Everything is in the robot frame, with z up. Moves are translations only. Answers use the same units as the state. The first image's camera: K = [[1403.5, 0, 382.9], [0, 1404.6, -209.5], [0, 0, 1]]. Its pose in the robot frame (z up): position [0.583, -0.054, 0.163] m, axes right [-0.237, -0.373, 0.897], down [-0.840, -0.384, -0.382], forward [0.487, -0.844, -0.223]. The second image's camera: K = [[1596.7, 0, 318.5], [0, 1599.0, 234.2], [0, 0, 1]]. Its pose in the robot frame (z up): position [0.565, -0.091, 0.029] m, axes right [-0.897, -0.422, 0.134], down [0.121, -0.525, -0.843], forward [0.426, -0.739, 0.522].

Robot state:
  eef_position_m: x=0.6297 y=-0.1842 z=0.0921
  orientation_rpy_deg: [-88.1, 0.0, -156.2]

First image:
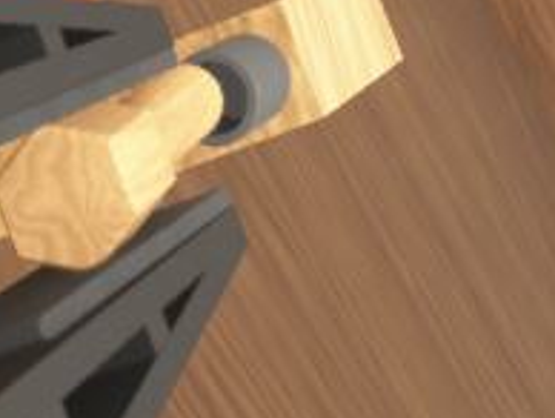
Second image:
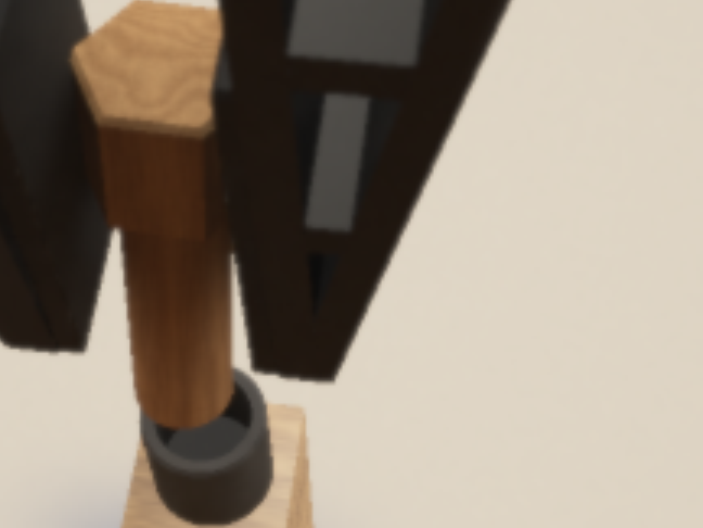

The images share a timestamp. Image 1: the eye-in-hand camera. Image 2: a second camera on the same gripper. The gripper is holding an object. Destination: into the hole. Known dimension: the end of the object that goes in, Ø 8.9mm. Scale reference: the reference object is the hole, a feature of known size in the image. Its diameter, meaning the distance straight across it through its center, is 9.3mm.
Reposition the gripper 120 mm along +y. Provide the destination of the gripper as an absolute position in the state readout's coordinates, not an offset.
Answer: x=0.6297 y=-0.0642 z=0.0921
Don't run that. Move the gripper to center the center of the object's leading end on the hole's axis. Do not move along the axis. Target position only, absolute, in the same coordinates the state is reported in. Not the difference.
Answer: x=0.6286 y=-0.1847 z=0.0926
